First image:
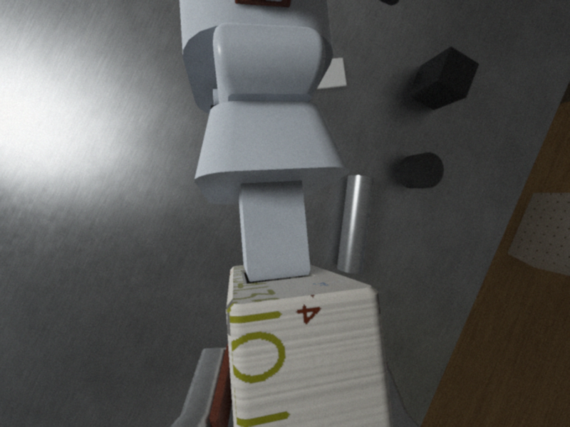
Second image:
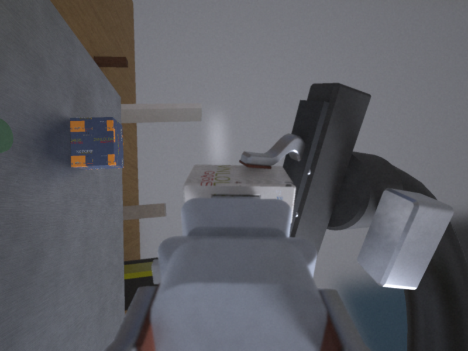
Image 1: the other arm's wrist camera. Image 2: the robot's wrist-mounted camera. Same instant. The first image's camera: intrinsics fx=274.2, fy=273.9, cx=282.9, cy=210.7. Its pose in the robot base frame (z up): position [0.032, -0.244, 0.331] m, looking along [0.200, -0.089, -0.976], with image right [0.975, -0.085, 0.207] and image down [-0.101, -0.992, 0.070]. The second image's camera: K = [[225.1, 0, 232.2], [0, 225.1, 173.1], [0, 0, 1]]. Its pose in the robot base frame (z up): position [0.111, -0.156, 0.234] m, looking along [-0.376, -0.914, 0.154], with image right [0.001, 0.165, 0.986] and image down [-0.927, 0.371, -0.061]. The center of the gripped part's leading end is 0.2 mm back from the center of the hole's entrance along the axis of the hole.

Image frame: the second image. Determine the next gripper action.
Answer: It's lined up and straight, so slide it straight in.
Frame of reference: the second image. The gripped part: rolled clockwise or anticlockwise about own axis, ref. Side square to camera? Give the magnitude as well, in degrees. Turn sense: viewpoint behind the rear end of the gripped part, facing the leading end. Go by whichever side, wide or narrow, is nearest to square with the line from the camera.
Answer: clockwise, 2°
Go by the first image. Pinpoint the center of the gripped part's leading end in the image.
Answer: (272, 271)
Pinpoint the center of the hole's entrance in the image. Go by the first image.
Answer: (272, 272)
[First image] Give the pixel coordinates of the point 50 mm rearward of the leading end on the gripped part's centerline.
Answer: (258, 104)
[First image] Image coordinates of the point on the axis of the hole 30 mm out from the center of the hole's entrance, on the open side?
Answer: (264, 169)
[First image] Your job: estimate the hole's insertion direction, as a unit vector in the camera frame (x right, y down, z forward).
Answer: [0.09, 0.99, -0.08]
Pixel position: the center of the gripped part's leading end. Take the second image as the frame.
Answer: (235, 207)
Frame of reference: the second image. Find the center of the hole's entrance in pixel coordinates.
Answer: (235, 207)
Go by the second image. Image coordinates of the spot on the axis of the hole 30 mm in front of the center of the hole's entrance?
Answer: (236, 239)
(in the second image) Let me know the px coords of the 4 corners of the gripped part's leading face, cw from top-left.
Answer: (213, 196), (257, 196), (256, 218), (214, 218)
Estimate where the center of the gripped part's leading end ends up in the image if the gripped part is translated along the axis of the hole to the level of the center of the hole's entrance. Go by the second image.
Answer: (235, 207)
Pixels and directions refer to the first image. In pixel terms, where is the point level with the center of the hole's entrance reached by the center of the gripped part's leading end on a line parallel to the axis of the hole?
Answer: (272, 272)
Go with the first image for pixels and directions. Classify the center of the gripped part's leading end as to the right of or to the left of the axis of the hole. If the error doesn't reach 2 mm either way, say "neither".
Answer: neither
